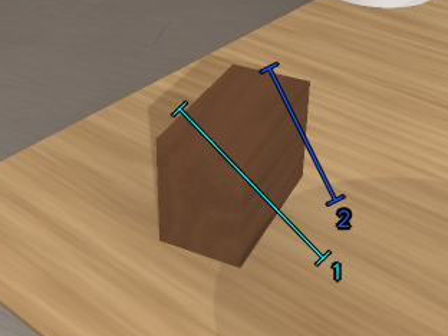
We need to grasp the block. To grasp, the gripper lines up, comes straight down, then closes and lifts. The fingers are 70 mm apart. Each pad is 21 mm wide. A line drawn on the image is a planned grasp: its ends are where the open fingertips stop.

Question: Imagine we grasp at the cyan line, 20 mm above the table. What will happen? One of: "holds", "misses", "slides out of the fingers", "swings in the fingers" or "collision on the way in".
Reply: holds
